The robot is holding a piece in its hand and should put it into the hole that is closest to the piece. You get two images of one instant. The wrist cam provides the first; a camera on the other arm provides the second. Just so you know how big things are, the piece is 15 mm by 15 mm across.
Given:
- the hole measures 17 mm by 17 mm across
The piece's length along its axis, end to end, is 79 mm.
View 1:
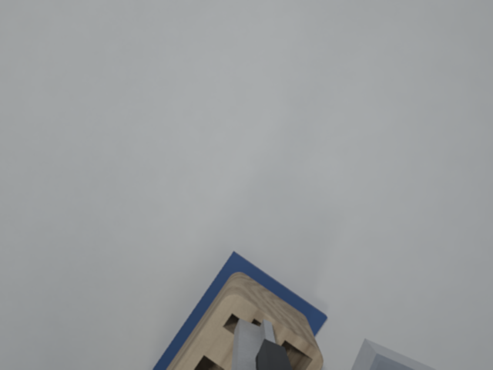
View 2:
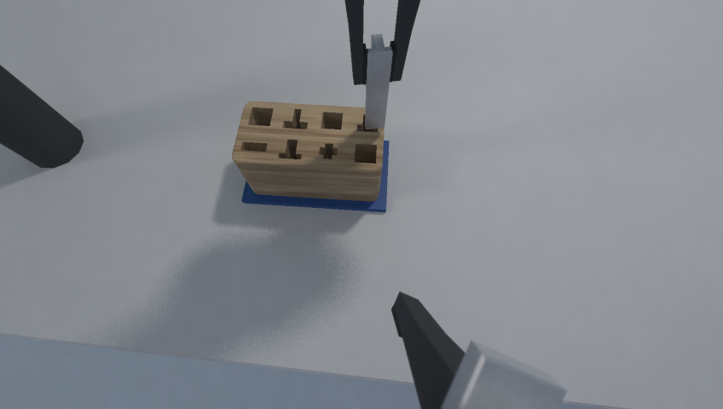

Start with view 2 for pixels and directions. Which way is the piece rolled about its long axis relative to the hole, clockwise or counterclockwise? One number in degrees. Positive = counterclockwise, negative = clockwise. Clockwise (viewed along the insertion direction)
10.9

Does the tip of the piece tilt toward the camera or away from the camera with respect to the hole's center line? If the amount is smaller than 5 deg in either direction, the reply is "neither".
neither

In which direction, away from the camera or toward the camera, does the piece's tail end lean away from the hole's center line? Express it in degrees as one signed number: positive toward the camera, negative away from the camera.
1.5

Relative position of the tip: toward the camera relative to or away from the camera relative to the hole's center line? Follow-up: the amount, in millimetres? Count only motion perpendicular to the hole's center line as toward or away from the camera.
toward, 3.1 mm

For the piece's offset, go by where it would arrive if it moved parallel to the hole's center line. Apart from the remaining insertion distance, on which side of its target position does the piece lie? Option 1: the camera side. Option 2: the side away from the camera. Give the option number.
1
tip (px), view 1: [251, 329]
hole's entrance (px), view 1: [241, 329]
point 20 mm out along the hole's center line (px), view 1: [239, 345]
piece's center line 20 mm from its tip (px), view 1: [251, 346]
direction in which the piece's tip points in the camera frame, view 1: [0.00, 0.00, 1.00]
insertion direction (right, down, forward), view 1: [0.02, 0.01, 1.00]
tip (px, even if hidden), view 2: [373, 121]
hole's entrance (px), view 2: [367, 122]
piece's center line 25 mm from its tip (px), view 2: [374, 101]
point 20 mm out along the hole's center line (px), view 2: [368, 106]
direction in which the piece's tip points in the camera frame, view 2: [0.00, 0.37, 0.93]
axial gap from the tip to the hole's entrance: 6.3 mm
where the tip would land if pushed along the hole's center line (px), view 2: [373, 126]
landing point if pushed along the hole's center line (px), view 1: [251, 325]

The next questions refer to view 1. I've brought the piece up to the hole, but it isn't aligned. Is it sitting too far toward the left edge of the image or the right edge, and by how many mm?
The right edge, 5.0 mm
